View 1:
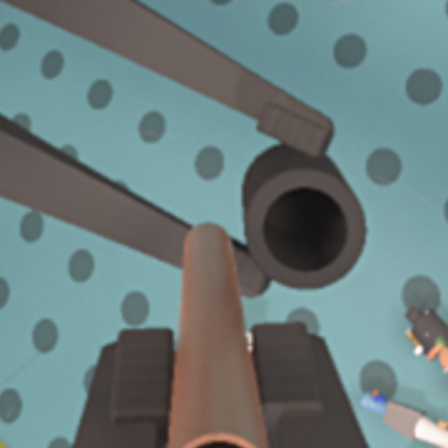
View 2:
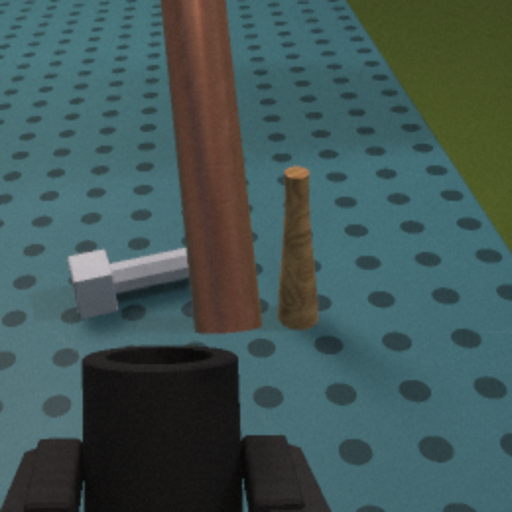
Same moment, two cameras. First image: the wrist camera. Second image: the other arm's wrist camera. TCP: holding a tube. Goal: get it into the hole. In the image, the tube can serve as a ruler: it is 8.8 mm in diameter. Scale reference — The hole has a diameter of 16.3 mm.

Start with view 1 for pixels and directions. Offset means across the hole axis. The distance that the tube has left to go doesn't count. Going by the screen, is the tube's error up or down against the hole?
The error is down on the screen.
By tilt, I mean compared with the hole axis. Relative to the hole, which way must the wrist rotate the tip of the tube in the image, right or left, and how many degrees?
Right, 1.5 degrees
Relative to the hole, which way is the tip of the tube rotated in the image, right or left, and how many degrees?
Left, 1.5 degrees
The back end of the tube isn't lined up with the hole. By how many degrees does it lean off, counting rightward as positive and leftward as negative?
+1.5°
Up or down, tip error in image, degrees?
Down 4.1°
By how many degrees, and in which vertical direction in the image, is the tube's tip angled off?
4.1° down
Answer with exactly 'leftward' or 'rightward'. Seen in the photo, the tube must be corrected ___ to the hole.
rightward
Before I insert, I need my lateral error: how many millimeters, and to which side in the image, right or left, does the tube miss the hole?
18.5 mm, left
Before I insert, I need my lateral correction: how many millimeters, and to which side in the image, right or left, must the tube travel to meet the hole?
18.5 mm, right
